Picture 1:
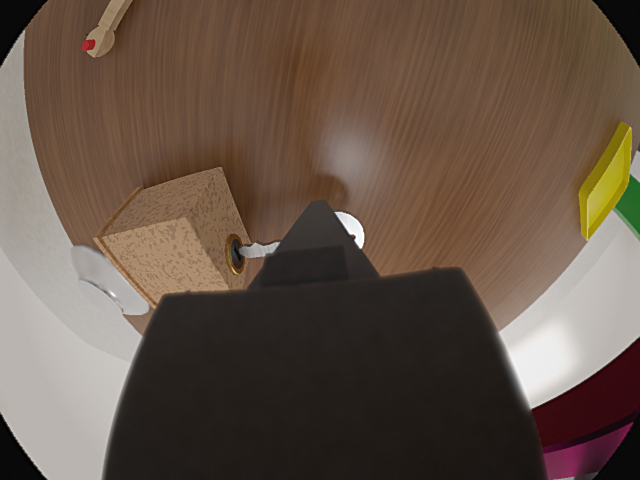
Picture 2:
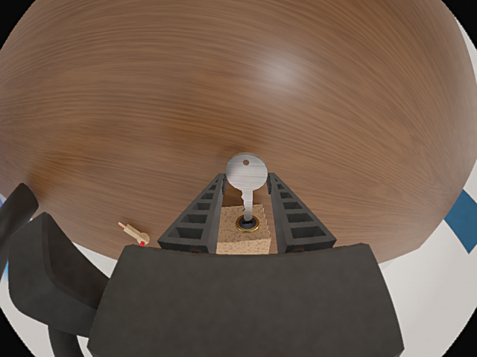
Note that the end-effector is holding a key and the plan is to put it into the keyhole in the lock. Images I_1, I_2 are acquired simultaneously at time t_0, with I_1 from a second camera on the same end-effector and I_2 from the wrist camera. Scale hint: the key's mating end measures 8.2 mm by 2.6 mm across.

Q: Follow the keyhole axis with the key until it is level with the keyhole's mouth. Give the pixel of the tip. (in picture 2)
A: (247, 220)

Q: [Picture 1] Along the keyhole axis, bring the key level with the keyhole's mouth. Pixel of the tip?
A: (238, 250)

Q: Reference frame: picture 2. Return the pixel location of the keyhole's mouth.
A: (247, 222)

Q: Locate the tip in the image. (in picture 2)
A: (247, 219)

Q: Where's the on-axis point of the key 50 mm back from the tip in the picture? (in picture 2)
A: (246, 164)

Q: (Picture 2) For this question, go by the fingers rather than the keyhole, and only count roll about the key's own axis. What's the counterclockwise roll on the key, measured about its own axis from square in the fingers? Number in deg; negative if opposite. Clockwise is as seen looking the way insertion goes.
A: -6

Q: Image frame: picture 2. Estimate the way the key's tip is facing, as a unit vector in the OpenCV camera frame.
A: [0.04, 0.84, 0.54]

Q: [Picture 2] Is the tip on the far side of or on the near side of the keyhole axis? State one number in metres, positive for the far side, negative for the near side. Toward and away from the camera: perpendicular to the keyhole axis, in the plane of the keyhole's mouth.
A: +0.0024

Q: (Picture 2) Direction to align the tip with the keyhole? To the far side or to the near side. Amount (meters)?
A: Near side, 0.0024 m

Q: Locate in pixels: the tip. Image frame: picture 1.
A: (240, 250)

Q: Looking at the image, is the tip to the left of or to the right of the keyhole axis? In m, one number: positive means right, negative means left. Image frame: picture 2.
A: -0.0002

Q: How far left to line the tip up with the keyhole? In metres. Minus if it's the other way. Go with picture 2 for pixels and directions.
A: -0.0002

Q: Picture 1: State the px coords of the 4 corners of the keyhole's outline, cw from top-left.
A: (234, 245), (241, 257), (240, 262), (233, 249)

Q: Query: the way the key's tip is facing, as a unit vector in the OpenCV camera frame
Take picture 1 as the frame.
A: [-0.99, 0.13, 0.03]

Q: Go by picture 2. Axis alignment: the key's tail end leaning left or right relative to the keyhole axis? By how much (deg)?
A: 0 deg

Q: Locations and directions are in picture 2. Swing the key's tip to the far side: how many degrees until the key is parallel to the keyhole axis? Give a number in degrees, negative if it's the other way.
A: +1

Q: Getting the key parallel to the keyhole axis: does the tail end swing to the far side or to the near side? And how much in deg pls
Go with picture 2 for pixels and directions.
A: Near side, 1 deg

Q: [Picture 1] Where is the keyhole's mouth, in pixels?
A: (237, 254)

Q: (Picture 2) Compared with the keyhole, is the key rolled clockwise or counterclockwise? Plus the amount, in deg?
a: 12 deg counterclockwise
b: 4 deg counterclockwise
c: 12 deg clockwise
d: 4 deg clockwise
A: c

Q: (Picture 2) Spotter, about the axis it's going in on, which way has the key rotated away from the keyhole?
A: Clockwise

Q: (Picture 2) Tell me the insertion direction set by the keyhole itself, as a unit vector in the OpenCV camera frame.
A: [0.04, 0.83, 0.55]

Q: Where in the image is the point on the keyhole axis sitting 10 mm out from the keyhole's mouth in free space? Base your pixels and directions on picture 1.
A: (257, 251)

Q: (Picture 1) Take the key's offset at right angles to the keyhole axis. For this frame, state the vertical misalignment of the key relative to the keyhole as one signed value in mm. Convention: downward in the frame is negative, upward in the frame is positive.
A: +1.7 mm

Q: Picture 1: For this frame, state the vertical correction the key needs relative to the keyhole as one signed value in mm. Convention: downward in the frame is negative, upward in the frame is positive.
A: -1.7 mm

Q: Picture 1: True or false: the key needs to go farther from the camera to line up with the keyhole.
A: False

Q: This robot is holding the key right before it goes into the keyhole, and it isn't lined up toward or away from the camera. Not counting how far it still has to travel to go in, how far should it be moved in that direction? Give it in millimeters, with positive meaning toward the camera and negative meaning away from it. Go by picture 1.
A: +1.8 mm
